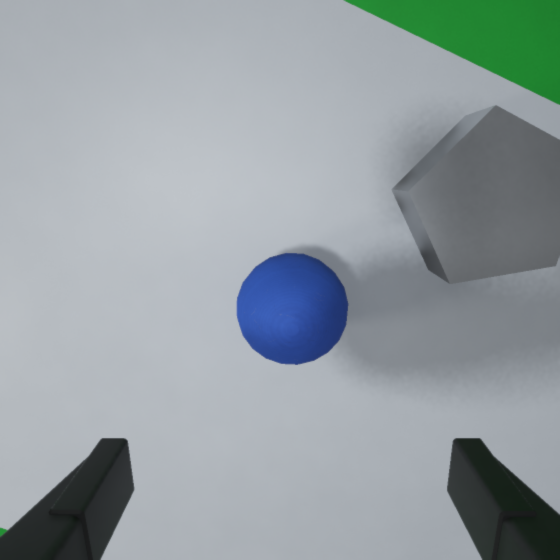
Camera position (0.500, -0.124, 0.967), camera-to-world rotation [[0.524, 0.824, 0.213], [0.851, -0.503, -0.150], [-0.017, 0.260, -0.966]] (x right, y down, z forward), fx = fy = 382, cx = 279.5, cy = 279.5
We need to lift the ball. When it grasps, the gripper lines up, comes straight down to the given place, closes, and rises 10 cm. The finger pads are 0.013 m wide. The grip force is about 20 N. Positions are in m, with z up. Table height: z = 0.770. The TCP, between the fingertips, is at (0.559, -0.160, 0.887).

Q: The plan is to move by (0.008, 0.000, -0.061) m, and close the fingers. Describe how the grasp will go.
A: The fingers miss it, and close on air.

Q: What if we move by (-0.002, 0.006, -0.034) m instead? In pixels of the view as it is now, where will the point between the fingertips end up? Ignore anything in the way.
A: (300, 377)

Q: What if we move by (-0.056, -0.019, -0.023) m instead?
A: (129, 290)
